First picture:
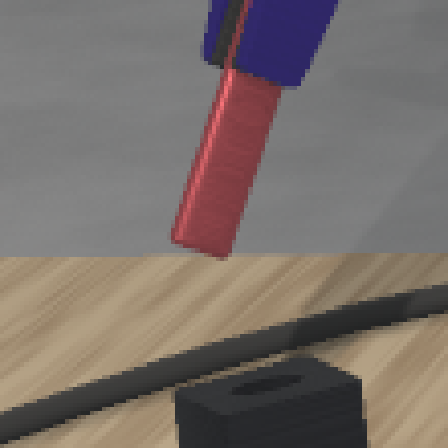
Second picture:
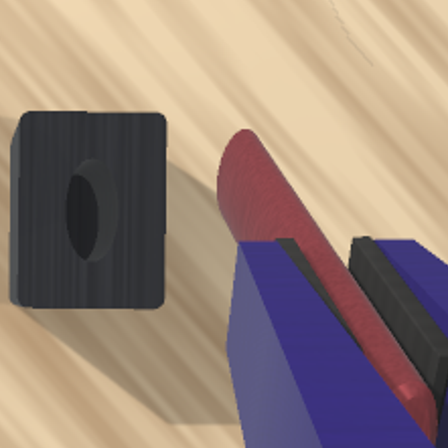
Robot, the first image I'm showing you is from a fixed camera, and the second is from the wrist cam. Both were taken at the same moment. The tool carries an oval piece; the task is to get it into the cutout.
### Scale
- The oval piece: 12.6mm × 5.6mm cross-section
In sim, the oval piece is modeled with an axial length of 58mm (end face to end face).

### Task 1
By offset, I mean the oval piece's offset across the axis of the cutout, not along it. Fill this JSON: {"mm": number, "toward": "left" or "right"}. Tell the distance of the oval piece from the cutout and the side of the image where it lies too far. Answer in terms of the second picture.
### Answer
{"mm": 15, "toward": "right"}
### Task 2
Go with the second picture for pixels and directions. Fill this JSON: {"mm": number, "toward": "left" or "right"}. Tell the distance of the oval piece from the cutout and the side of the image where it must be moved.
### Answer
{"mm": 15, "toward": "left"}
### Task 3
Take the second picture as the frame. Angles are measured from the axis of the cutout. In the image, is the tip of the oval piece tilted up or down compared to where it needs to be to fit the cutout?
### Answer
up
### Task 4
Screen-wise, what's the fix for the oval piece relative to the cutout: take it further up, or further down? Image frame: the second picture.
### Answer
Take it further down on the screen.
